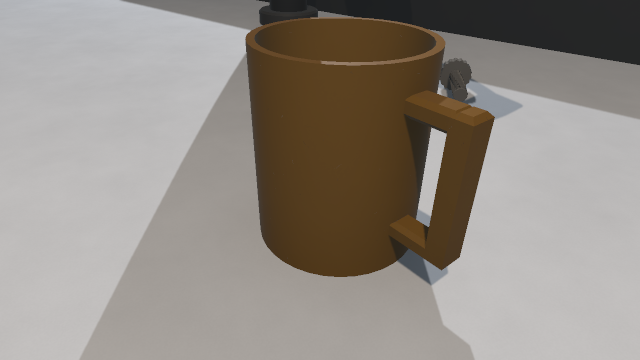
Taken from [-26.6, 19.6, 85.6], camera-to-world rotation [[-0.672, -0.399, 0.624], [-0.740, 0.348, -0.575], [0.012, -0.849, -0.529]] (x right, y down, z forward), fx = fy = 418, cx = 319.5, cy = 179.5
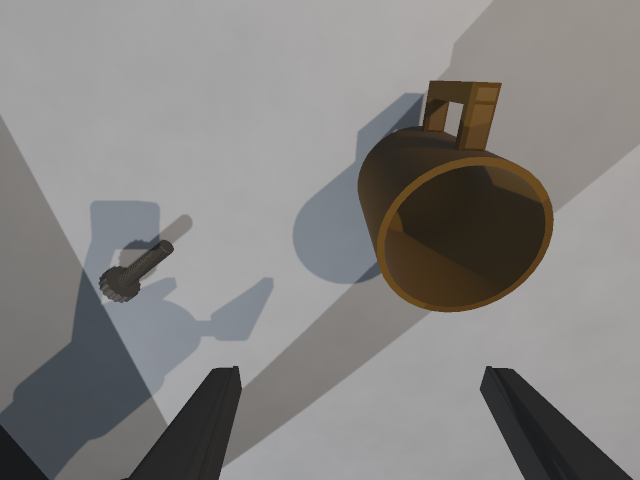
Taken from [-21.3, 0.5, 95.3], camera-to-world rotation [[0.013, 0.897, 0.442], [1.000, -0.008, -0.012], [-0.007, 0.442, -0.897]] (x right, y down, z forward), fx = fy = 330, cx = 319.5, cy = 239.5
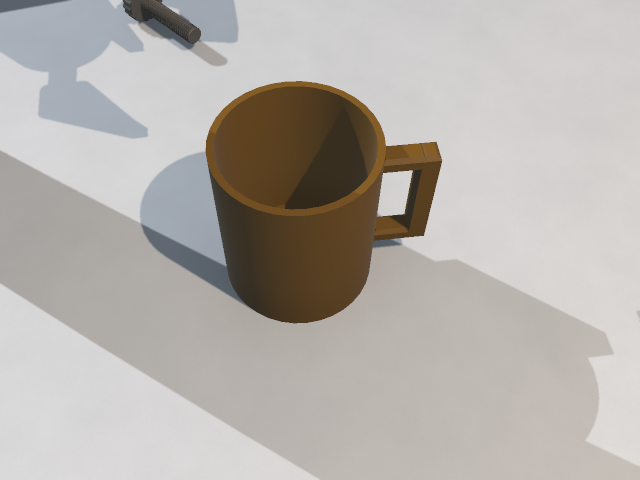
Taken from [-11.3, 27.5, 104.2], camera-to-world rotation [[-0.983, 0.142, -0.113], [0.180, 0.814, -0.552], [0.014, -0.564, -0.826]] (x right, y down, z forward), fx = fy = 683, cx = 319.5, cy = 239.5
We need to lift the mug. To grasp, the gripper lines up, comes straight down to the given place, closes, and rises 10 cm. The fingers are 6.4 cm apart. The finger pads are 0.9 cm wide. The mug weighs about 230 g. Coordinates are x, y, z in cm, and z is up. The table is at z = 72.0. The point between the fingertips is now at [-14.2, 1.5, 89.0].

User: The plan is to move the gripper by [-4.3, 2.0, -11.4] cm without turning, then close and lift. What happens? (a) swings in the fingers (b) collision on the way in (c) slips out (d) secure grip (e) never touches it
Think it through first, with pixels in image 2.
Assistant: Open fingertips: [318, 138] and [442, 138]
Their height above the table: 5.6 cm
Way in: a finger hits the mug at [472, 158].
Answer: b

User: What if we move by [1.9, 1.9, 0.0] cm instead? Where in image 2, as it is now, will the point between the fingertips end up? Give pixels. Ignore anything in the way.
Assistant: [424, 424]

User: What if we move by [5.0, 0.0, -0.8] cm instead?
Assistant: [352, 461]
